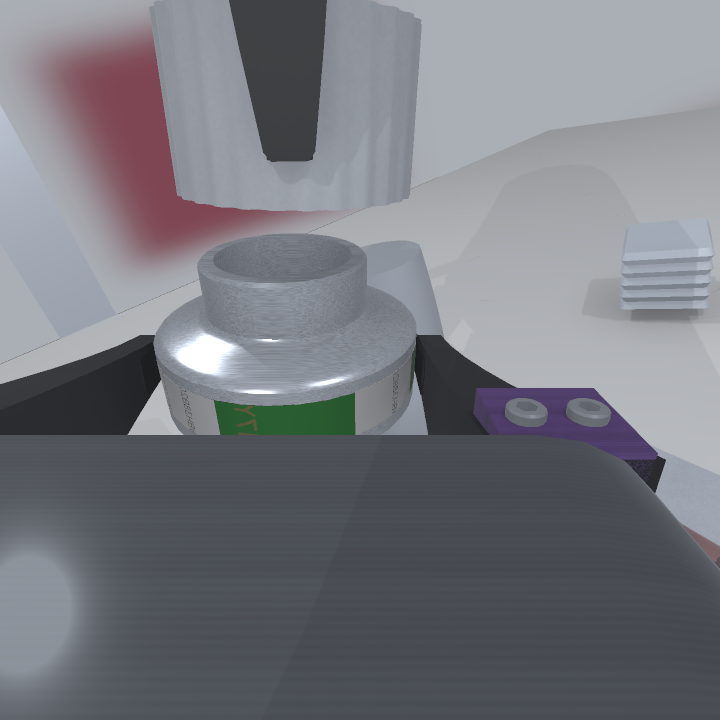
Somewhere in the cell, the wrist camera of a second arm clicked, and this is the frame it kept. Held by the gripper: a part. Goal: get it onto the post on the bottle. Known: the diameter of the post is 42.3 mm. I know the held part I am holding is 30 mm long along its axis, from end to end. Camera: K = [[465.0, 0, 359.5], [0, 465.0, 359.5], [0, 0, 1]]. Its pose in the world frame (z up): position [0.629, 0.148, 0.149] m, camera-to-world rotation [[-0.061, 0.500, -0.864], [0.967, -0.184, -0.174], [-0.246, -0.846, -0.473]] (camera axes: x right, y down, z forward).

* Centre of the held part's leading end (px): x=296, y=191
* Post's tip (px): x=283, y=254
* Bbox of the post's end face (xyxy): [200, 233, 362, 282]
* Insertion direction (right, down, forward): [0.00, 0.87, 0.50]
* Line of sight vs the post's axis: 72.9 degrees
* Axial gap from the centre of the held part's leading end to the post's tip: 17 mm
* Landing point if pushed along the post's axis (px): x=301, y=268
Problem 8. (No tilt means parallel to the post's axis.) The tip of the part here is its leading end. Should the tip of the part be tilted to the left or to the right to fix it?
The tip should be tilted to the right.
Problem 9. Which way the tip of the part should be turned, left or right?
It should be turned to the right.
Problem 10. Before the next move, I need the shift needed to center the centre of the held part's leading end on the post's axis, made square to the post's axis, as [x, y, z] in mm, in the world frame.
[-10.1, -6.2, 1.6]
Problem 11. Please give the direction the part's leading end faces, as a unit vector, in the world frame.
[0.05, -0.27, -0.96]
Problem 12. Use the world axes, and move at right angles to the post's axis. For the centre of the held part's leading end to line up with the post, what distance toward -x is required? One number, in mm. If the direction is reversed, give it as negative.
10
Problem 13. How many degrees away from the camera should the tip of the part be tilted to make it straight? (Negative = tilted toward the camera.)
2.4°
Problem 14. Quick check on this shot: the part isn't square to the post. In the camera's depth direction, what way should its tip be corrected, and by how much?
Away from the camera, 2.4°
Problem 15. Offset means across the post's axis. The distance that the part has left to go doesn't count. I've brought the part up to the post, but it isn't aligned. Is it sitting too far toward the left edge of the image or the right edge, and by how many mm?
The right edge, 4 mm
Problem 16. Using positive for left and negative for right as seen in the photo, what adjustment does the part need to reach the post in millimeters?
+4 mm
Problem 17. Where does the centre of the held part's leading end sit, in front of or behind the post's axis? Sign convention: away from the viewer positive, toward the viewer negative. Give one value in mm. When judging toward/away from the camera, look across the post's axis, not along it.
-11
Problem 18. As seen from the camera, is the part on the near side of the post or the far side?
near
